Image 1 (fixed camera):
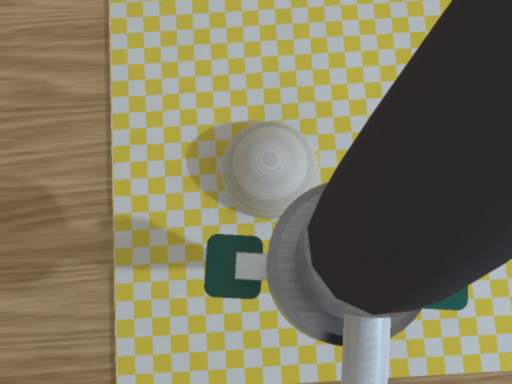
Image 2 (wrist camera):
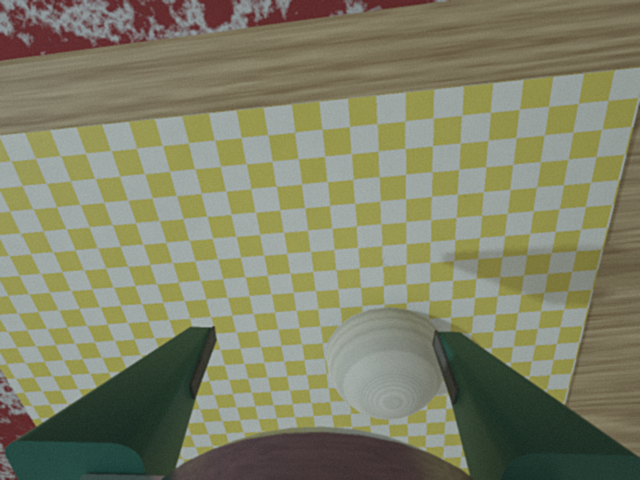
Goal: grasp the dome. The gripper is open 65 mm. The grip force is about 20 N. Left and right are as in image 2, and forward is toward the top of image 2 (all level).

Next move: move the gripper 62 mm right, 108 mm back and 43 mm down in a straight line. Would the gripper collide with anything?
No
